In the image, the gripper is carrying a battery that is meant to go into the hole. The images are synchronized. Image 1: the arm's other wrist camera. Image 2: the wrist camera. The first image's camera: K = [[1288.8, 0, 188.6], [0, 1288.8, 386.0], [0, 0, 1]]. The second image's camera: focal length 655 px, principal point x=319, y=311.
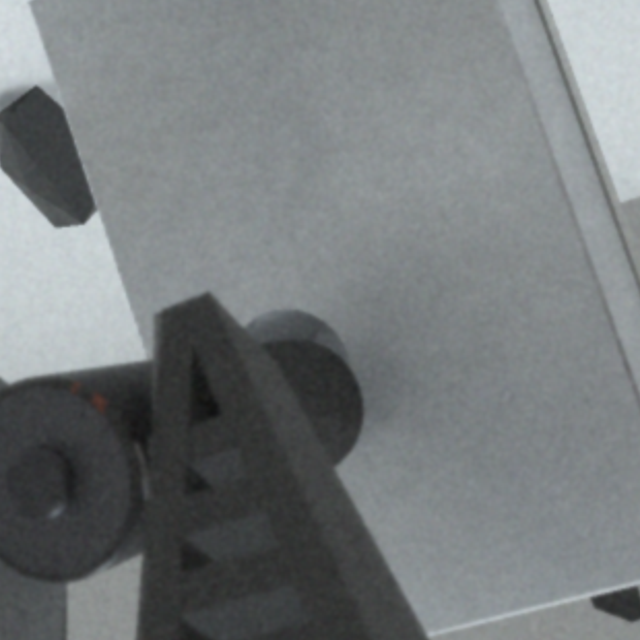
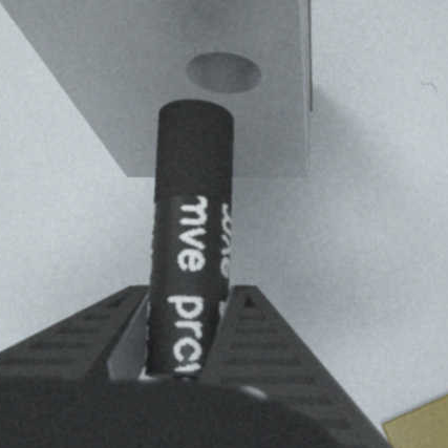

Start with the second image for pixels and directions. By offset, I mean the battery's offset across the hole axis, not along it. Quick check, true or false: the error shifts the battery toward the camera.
True

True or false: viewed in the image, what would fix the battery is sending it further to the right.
True
